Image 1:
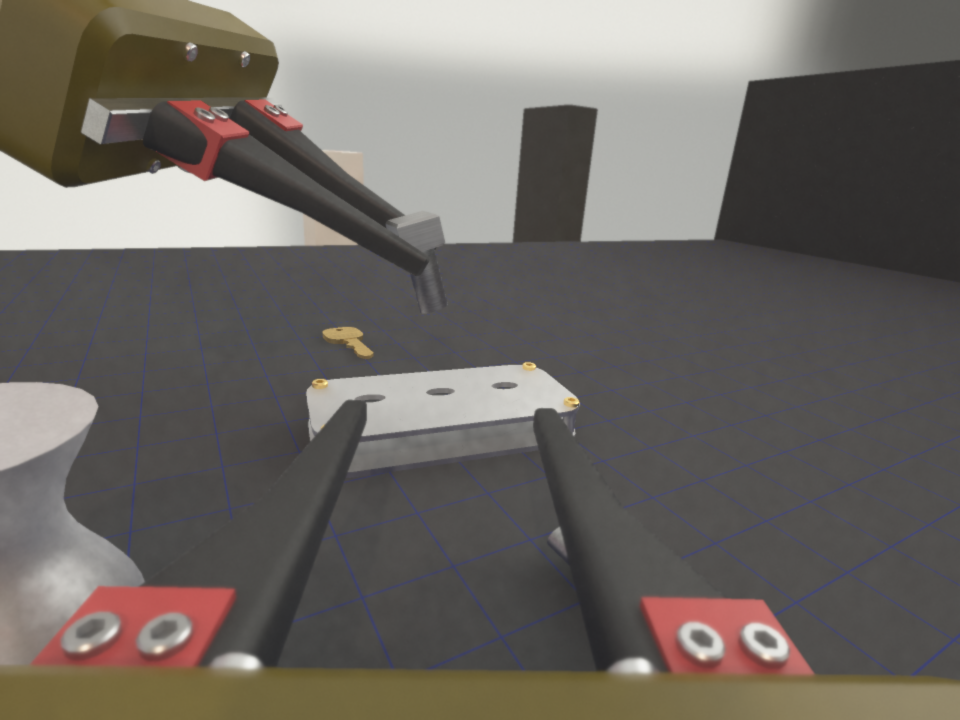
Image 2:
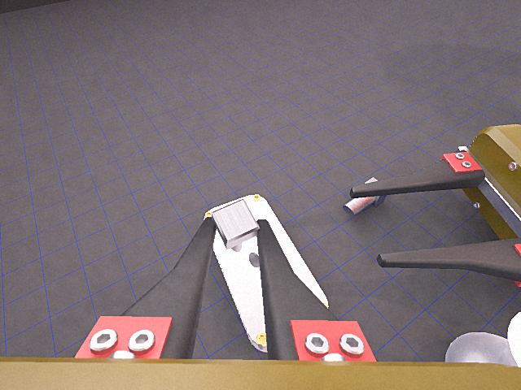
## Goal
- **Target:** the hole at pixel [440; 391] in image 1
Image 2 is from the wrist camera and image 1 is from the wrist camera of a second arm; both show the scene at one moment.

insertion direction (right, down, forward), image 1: [-0.07, 0.93, 0.36]
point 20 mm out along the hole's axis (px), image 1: [442, 343]
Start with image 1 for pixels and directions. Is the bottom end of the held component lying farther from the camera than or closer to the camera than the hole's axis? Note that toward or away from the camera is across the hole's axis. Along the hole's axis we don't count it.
farther
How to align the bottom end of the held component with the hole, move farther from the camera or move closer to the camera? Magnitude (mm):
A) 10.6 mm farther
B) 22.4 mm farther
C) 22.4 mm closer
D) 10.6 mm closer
D
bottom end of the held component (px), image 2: [234, 242]
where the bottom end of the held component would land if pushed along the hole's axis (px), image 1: [431, 380]
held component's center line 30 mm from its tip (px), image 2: [235, 224]
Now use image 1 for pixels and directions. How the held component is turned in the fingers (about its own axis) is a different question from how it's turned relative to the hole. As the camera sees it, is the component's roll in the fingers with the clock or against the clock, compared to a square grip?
against the clock
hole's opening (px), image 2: [254, 259]
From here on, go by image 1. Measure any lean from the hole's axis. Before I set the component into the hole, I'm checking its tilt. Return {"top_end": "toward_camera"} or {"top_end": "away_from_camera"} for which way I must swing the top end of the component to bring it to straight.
{"top_end": "away_from_camera"}
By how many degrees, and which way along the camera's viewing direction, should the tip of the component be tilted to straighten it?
4° toward the camera
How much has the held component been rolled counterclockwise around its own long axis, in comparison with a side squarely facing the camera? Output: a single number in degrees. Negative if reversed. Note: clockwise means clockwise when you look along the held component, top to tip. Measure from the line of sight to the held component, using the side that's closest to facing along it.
15
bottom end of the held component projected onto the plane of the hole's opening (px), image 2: [238, 267]
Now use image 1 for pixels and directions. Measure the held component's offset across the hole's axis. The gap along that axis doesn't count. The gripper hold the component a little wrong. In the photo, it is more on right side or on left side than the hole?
Left side
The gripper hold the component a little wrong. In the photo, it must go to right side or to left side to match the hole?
Right side
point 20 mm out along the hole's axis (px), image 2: [253, 244]
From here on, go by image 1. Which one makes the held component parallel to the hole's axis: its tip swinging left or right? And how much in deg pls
left, 15°
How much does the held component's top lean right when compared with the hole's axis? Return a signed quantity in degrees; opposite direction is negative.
-15
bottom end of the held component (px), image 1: [434, 308]
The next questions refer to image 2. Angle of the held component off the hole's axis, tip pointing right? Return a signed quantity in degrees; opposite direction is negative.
-4
